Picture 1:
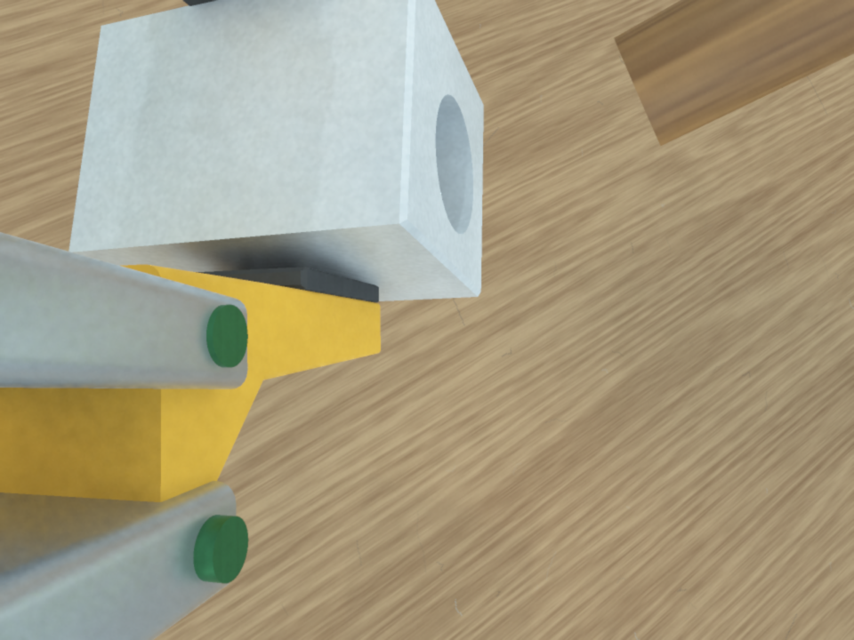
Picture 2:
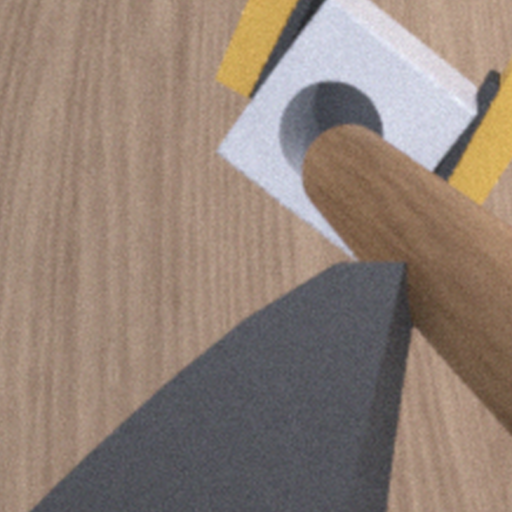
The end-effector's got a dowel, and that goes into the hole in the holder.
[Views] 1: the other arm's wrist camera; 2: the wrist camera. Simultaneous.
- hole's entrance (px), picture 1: (456, 165)
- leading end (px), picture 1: (637, 92)
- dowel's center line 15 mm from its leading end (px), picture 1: (779, 18)
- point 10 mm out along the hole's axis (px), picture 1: (536, 156)
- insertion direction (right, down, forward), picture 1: [-0.95, 0.03, 0.32]
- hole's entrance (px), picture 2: (330, 134)
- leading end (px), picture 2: (347, 172)
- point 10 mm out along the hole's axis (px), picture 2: (321, 144)
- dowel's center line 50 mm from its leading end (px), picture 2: (477, 289)
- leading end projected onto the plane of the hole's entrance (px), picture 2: (364, 146)
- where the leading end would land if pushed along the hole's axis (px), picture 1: (453, 118)

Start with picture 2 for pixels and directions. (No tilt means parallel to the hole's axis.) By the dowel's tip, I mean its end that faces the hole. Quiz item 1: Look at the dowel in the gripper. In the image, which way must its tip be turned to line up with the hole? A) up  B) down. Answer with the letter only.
B

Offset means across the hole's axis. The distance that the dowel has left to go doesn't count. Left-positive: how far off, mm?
-5.3 mm

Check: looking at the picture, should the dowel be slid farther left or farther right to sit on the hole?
Farther left

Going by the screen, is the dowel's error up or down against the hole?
The error is down on the screen.

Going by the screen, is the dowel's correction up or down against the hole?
The correction is up on the screen.

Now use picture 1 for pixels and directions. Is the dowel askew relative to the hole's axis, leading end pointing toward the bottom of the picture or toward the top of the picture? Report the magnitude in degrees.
down, 21°

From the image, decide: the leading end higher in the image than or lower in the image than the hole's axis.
higher
